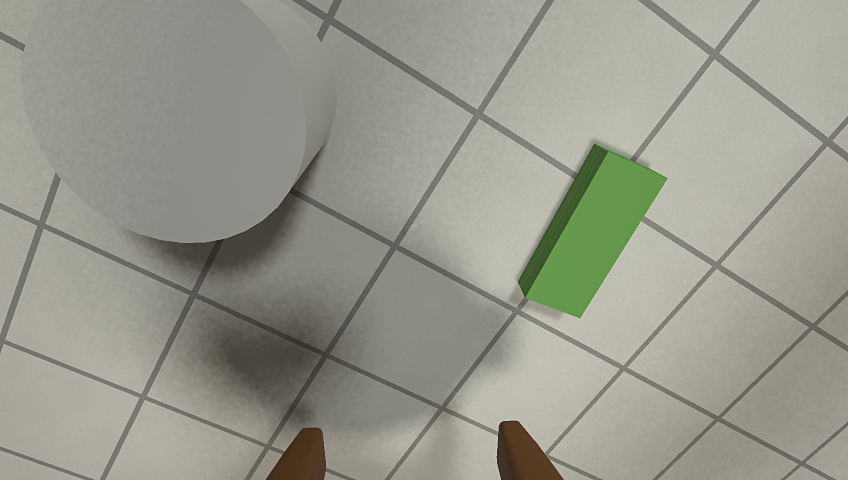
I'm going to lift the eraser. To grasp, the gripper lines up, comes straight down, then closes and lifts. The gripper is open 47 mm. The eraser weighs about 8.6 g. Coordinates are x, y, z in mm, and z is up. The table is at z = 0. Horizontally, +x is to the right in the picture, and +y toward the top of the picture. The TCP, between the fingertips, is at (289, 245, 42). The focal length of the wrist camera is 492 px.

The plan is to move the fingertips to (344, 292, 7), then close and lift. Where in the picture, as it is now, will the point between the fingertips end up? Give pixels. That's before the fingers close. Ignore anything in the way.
(589, 234)

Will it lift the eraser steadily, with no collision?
Yes

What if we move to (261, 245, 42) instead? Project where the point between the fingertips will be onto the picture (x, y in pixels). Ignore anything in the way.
(307, 448)
